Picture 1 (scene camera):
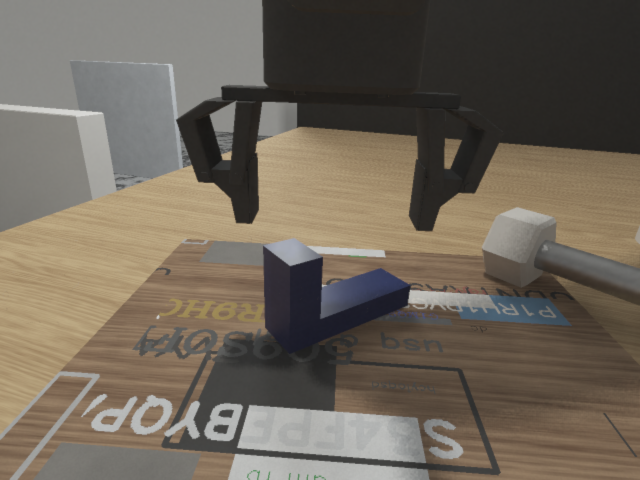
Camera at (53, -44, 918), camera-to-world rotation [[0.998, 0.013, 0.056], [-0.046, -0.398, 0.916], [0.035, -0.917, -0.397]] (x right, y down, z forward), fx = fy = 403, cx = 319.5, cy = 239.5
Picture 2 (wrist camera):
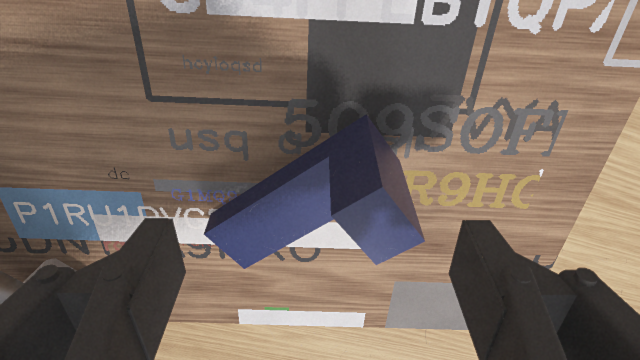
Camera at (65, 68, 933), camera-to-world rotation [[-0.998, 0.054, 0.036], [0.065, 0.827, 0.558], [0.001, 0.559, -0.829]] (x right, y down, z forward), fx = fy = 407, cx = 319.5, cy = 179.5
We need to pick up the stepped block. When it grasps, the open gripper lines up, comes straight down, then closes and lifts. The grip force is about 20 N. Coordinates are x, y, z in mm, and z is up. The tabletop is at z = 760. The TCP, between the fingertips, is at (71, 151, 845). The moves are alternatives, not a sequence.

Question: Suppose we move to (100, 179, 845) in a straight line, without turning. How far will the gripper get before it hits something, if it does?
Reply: All the way

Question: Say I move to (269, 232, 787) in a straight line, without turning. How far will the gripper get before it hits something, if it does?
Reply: About 178 mm

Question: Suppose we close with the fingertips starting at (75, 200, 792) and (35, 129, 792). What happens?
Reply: It's held firmly, and lifts cleanly.
